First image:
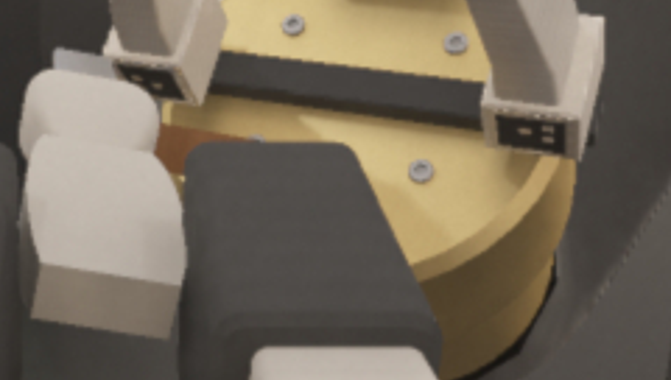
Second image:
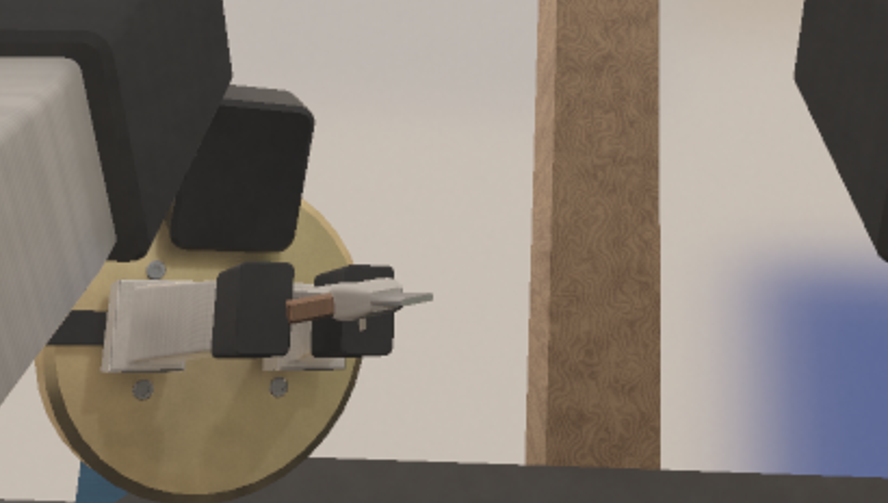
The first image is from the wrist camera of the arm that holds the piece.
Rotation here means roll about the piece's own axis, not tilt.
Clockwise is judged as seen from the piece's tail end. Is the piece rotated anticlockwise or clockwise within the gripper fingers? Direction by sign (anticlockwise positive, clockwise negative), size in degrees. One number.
-10.8

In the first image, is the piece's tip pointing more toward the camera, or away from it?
Away

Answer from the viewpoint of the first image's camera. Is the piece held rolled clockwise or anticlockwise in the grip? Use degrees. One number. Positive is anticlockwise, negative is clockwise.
-10.8

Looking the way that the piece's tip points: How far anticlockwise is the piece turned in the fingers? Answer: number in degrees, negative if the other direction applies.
-10.8

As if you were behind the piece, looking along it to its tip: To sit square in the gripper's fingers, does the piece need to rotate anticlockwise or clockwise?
Anticlockwise
